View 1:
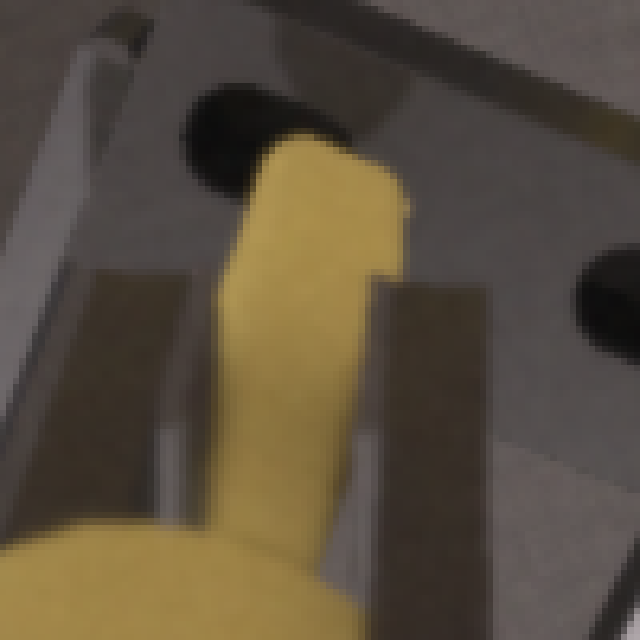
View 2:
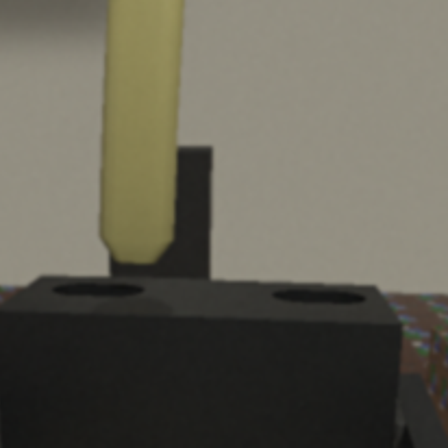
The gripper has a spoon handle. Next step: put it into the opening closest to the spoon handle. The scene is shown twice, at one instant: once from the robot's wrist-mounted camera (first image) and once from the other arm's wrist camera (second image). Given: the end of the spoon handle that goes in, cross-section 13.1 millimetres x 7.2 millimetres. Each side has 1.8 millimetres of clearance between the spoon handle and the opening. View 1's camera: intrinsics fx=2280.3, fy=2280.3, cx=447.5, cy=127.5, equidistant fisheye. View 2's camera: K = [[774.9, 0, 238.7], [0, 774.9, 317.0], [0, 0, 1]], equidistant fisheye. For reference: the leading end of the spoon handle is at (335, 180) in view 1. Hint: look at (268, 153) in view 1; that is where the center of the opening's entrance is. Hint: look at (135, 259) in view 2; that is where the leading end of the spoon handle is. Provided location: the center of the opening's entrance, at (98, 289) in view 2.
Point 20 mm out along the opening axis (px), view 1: (248, 188)
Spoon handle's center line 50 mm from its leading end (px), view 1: (303, 345)
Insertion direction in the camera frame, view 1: [0.01, -0.14, 0.99]
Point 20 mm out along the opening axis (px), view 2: (97, 176)
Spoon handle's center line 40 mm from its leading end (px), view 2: (144, 30)
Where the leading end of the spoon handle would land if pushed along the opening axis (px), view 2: (135, 289)
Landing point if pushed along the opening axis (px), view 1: (338, 171)
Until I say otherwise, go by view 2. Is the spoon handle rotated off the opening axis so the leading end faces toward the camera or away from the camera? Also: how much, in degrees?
Away, 4°
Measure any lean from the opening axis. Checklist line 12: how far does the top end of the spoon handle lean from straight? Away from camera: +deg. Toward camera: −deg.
-4°
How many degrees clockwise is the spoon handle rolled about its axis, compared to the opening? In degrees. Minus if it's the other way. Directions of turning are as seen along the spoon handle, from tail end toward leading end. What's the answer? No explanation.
2
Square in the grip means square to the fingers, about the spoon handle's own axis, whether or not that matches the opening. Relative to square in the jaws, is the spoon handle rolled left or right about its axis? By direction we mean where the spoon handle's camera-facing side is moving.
Left
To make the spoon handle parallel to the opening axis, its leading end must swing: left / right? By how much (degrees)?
Right, 1°
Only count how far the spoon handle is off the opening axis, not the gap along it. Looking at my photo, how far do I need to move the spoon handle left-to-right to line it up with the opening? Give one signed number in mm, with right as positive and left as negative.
-7 mm
